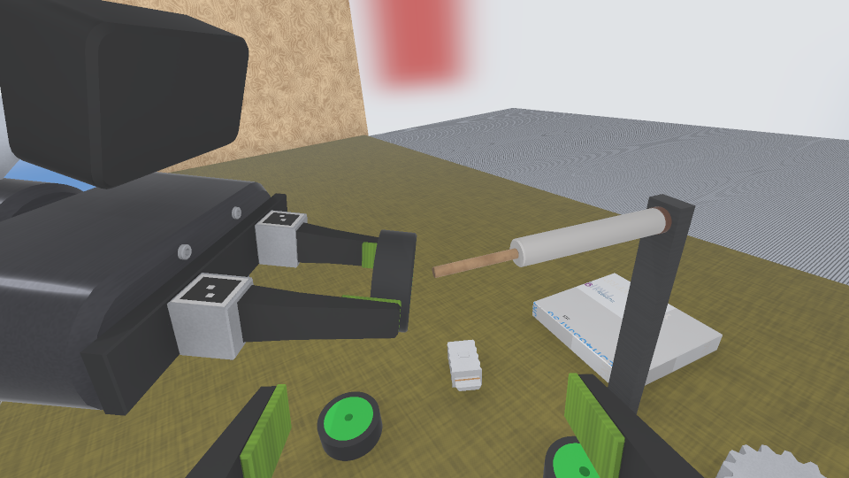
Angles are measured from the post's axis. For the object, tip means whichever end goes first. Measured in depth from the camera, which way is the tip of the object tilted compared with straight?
Toward the camera

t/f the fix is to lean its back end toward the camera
true

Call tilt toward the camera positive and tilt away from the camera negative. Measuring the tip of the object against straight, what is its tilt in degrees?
+10°

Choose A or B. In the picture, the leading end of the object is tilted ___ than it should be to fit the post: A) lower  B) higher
A

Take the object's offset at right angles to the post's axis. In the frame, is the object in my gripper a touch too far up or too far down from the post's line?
down

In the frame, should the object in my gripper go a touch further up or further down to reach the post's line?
up
